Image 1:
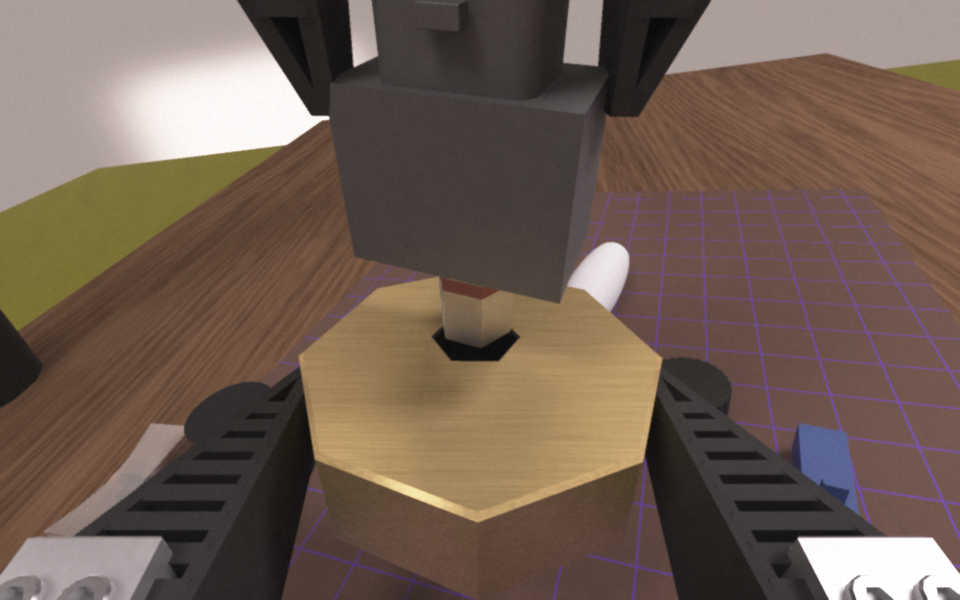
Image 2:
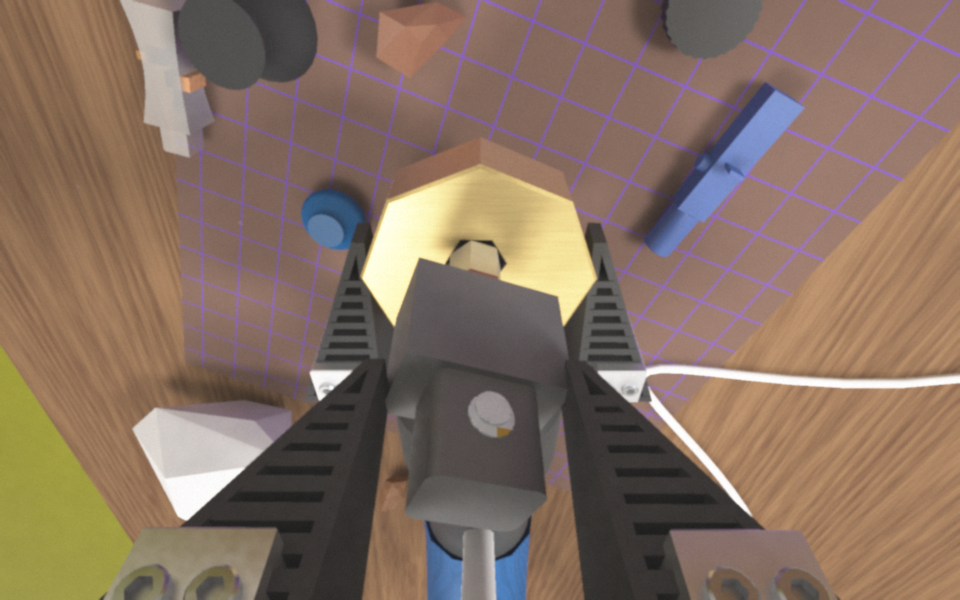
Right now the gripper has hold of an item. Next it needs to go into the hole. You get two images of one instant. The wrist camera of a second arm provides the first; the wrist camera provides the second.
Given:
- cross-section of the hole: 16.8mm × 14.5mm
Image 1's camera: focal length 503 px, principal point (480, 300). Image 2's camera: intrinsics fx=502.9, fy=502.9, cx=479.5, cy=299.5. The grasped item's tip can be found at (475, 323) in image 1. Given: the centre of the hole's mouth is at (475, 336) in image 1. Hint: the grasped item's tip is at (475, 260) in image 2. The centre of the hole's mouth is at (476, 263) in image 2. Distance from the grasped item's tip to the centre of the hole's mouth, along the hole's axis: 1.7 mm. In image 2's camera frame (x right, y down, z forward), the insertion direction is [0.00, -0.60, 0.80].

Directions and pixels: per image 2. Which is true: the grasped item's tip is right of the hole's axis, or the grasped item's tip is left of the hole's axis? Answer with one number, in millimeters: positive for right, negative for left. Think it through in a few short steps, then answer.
Tip at (475, 260), hole at (476, 263)
Gap along the axis ≈ 1.7 mm
Pushed straight in, it lands at (475, 257)
Its miss has a component of 0.4 px left
Scale that way ≈ 3.49 px/mm
Offset = 0.4 / 3.49 = 0.1 mm
=> -0.1
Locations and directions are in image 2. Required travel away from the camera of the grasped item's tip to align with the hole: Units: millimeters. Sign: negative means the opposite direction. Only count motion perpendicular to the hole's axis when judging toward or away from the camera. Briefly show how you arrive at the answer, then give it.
Image 2: tip at (475, 260), hole at (476, 263)
Image 1: tip at (475, 323), hole at (475, 336)
Let g be the gap along the axis, d the offset away from image 2's camera, and s the offset to the right in image 2
s ≈ -0.1 mm
In image 2 it looks -0.8 mm out along the axis: 0.54 g + 0.84 d = -0.8
In image 1 it looks 2.6 mm out along the axis: 0.8 g - 0.59 d - 0.01 s = 2.6
Solving: g = 1.7 mm, d = -2.1 mm
=> 2.1
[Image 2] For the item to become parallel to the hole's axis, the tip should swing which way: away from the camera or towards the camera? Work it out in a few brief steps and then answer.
If it were straight, the item would be seen about 33° from end-on
It's seen about 39° from end-on
Its rear end leans 39 - 33 = 6° away from the camera, so its tip points towards the camera
=> Away
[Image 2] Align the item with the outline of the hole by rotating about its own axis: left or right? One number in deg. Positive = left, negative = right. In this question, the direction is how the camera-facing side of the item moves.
20
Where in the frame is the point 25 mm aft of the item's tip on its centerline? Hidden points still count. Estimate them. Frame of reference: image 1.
(474, 214)
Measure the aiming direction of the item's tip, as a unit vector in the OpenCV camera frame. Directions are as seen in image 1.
[0.00, 0.78, 0.63]
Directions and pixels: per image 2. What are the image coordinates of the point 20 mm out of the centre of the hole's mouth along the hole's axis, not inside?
(475, 305)
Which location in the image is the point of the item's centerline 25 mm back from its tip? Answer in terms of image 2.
(475, 324)
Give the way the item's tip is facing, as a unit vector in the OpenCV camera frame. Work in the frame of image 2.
[0.00, -0.69, 0.72]
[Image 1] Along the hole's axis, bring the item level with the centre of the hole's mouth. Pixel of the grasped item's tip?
(475, 330)
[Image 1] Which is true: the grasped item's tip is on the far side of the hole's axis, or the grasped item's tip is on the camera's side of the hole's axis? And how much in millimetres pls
2.1 mm to the far side
